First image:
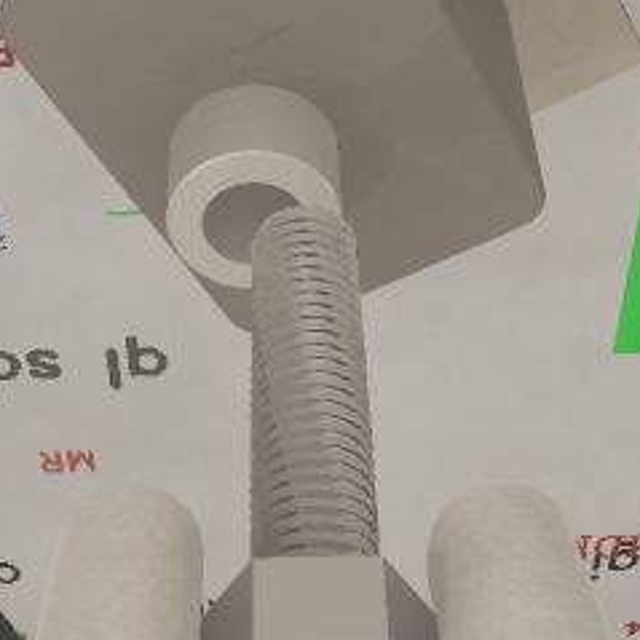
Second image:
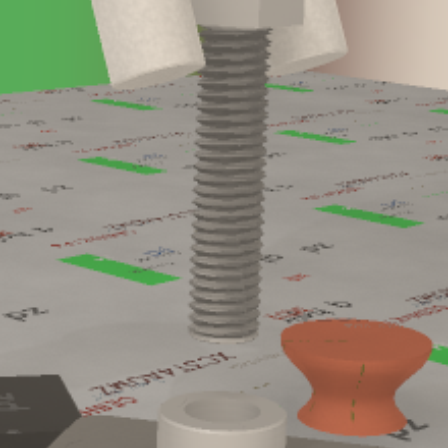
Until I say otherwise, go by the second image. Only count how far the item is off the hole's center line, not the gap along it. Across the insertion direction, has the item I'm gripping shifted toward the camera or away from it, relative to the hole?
It has shifted away from the camera.
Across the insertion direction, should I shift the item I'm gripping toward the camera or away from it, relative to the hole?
I should shift it toward the camera.
